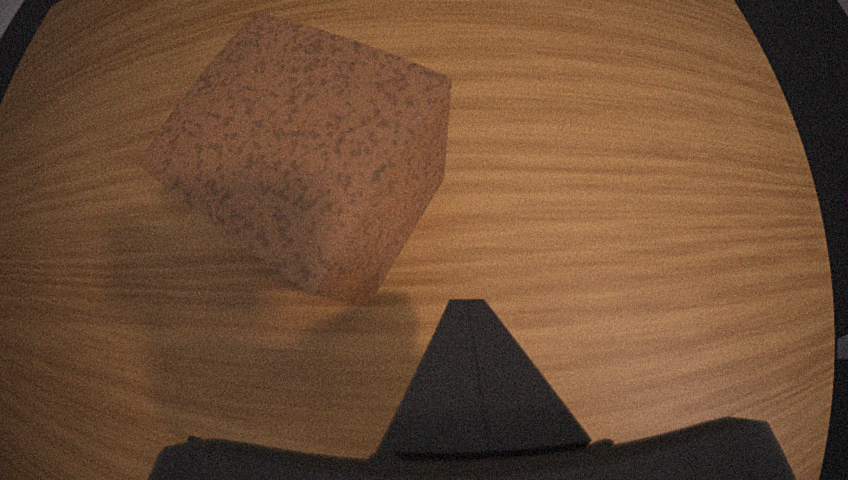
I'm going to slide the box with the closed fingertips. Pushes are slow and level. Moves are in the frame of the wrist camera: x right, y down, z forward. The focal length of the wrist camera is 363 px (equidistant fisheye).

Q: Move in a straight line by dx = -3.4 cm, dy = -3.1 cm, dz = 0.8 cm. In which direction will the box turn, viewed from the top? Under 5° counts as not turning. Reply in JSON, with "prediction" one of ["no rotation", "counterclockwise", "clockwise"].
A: {"prediction": "no rotation"}

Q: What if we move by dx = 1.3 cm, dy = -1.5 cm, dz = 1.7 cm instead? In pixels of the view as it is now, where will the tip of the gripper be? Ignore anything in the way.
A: (496, 262)

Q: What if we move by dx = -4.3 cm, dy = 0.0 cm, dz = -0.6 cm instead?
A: (318, 316)
